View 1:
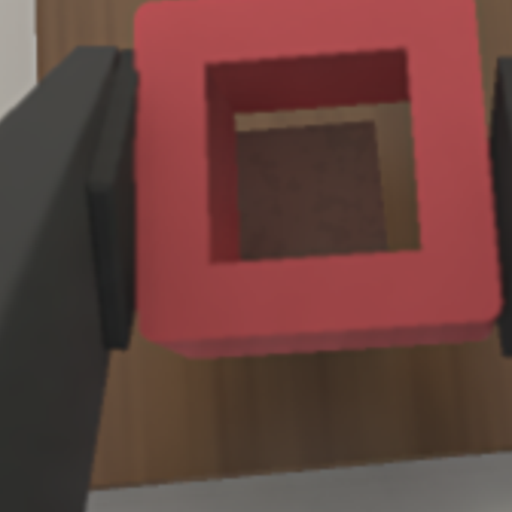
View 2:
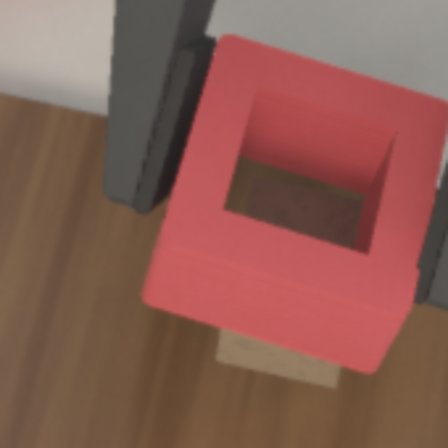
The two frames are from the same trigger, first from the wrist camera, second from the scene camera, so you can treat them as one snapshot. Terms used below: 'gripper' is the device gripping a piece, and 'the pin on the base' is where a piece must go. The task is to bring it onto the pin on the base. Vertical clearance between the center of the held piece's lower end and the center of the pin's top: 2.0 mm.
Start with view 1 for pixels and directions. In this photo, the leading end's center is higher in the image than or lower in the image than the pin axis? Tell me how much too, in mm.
0 mm
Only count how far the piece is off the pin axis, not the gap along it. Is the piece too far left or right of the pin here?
right
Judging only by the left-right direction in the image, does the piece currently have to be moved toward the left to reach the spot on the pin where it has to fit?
Yes
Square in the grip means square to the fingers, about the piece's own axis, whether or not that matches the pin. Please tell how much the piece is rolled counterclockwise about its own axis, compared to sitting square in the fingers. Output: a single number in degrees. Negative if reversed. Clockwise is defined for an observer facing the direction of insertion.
4
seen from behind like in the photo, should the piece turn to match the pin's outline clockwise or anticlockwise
anticlockwise
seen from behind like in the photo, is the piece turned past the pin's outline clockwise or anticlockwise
clockwise
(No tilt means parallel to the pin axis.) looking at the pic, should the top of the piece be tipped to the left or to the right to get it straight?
right
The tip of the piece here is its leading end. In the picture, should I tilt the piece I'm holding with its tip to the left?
Yes
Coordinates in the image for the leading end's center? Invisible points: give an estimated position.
[328, 195]
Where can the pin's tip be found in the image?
[302, 203]
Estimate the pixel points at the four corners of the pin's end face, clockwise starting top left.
[216, 133], [374, 119], [391, 276], [227, 291]
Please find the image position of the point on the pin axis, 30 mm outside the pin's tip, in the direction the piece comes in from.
[299, 112]
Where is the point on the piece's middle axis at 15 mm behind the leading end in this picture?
[311, 157]
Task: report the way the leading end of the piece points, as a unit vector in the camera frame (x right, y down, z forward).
[0.08, 0.26, 0.96]
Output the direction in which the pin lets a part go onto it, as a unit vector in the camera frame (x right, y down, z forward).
[-0.02, 0.28, 0.96]
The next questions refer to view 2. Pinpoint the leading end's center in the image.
[284, 233]
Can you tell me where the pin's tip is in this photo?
[302, 244]
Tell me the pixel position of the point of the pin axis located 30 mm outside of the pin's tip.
[329, 114]
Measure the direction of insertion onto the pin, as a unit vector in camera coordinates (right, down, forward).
[-0.06, 0.62, 0.78]
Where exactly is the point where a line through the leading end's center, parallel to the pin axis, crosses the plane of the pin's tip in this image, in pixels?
[282, 241]
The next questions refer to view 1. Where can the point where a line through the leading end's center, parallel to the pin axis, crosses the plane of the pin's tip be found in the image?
[327, 200]
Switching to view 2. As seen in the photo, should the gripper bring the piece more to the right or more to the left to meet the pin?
It should bring it more to the right.
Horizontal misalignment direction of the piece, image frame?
left
